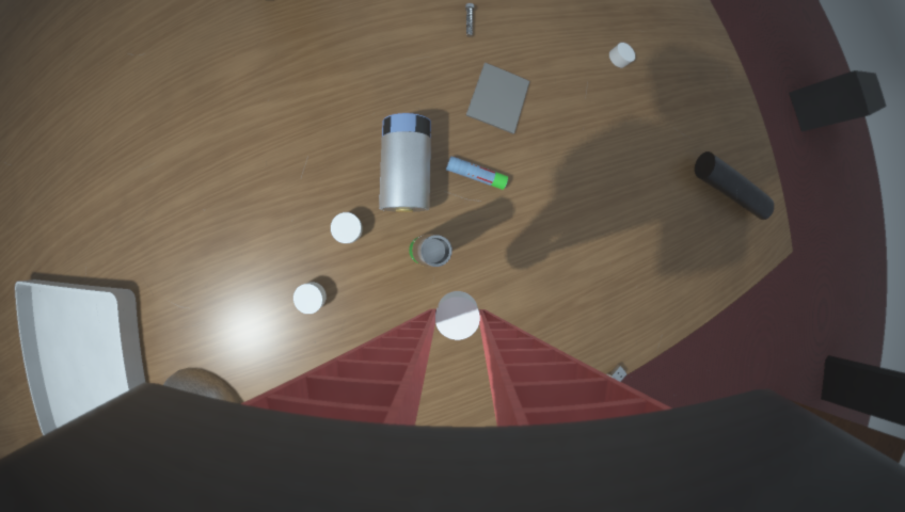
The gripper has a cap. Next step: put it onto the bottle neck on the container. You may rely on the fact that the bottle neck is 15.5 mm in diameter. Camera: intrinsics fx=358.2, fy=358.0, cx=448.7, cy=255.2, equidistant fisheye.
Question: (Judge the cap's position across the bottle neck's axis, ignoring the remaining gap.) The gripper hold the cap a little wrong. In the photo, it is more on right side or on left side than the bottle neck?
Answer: Right side
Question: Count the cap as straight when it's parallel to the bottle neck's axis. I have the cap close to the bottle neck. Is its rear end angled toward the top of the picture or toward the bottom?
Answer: Bottom
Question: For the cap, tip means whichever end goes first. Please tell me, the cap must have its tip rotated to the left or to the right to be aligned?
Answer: To the left.
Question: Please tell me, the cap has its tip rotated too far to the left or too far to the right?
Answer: Too far to the right.
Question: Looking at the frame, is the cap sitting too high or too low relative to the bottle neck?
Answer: Too low
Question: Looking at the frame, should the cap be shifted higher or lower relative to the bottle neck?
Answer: Higher
